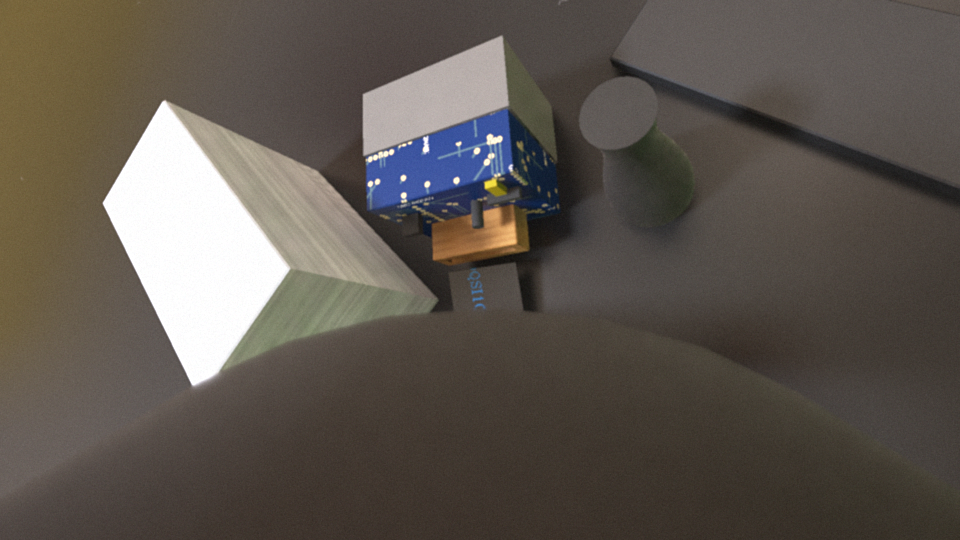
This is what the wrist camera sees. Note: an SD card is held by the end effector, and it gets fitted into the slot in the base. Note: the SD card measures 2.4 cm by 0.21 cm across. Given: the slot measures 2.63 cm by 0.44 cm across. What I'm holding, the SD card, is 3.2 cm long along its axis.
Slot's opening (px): (480, 255)
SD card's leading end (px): (481, 267)
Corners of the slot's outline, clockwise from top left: (445, 260), (511, 247), (517, 250), (452, 262)
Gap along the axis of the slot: 4.2 mm
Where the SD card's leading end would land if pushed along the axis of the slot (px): (481, 256)
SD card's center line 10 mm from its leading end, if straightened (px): (483, 295)
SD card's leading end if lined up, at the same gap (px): (481, 266)

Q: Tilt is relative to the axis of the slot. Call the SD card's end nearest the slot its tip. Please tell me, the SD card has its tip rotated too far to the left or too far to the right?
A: Too far to the left.

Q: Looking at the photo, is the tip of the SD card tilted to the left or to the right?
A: To the left.

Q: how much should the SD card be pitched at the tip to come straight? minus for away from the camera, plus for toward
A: -4°

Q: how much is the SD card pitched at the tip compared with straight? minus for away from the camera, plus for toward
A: +4°

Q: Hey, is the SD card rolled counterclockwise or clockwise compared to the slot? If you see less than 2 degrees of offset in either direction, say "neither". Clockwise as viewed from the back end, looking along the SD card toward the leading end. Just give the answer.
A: Clockwise

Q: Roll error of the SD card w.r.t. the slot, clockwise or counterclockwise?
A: Clockwise

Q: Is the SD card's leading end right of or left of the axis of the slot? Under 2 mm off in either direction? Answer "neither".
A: neither
